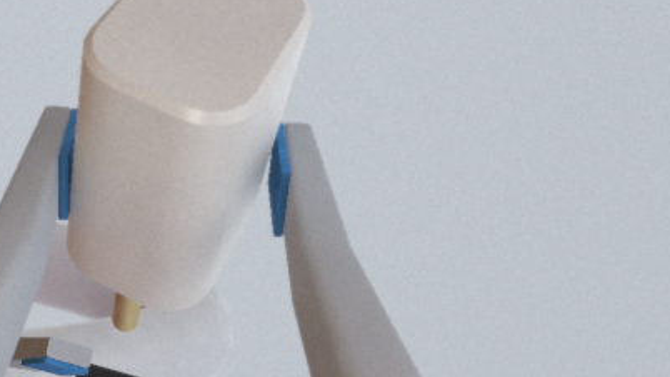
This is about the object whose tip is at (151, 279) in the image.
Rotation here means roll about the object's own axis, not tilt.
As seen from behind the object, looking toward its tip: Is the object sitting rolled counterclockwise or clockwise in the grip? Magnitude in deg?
Clockwise, 24°
